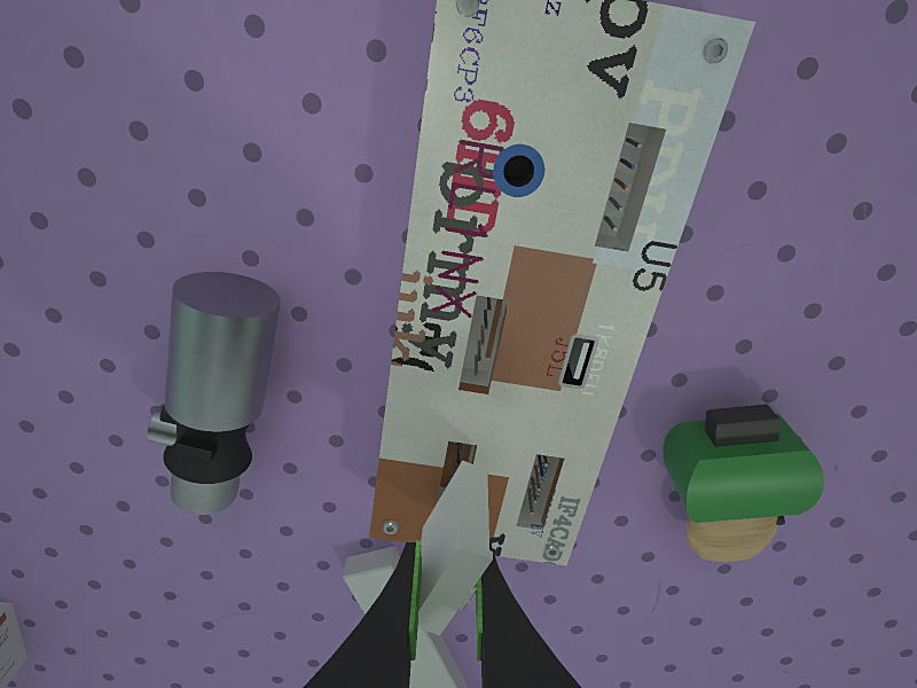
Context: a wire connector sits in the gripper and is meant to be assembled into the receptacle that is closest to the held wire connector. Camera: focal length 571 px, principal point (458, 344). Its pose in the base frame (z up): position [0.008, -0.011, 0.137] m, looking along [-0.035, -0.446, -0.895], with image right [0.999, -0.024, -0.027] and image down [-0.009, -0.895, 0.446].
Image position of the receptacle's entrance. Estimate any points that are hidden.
(455, 481)
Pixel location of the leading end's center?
(454, 498)
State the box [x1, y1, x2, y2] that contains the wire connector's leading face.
[422, 459, 487, 535]
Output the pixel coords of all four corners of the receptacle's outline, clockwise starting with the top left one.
(448, 440), (477, 445), (461, 518), (434, 514)
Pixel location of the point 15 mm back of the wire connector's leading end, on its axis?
(451, 544)
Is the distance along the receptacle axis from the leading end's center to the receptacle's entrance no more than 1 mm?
no
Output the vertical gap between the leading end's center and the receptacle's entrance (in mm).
6.5
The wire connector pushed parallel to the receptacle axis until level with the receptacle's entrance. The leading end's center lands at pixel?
(455, 481)
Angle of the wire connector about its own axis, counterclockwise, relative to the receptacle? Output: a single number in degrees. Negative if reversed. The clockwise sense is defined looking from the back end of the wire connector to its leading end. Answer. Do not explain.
-16
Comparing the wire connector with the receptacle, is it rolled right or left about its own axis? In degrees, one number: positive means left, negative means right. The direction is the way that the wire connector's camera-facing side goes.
-16
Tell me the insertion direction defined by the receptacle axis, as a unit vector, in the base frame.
[0.00, 0.00, -1.00]
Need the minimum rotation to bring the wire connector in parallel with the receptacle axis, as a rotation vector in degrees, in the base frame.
[0, 0, 0]
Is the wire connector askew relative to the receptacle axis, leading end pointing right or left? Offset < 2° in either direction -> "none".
none
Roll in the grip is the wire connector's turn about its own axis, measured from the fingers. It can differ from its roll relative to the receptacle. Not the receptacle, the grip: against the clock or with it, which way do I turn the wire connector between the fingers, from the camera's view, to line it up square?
against
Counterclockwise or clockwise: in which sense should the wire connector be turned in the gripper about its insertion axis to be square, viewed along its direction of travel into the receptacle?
Counterclockwise
